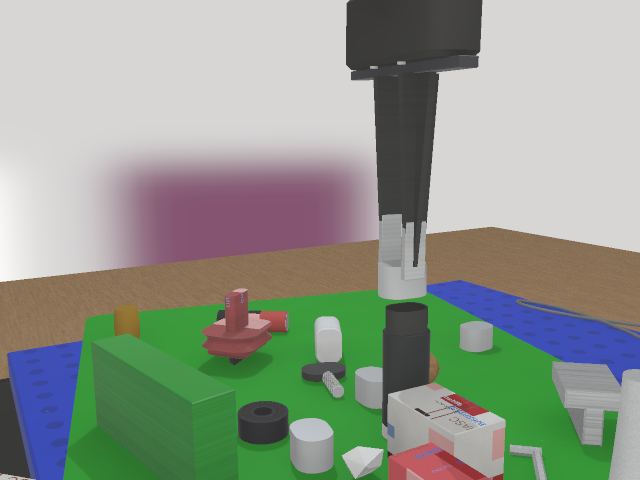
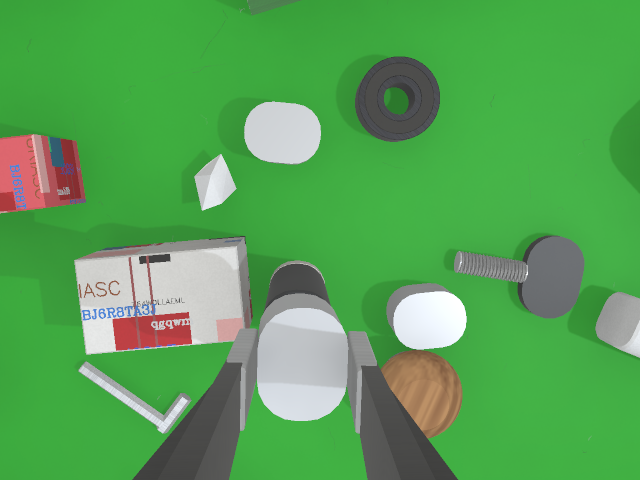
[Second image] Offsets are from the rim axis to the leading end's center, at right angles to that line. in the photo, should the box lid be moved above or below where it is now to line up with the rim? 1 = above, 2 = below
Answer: 2

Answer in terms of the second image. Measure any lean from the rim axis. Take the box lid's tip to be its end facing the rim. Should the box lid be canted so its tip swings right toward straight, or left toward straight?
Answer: Right

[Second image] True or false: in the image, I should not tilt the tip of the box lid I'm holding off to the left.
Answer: True

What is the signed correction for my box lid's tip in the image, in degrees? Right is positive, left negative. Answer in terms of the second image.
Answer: 2°
